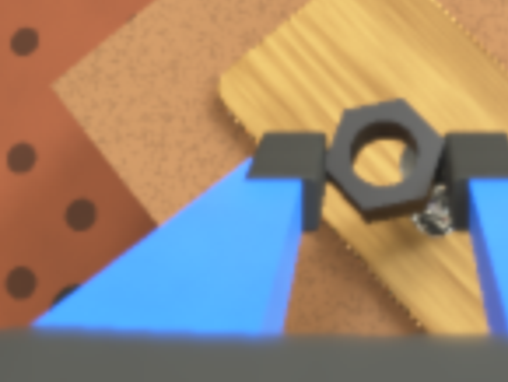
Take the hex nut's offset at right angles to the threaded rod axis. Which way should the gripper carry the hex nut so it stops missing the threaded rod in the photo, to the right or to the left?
It should carry it to the right.
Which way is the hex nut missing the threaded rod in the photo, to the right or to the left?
It's missing it to the left.
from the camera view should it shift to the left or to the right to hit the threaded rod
to the right
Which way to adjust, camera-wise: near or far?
Far.
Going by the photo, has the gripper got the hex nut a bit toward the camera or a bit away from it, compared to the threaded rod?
A bit toward the camera, 1.0 mm.
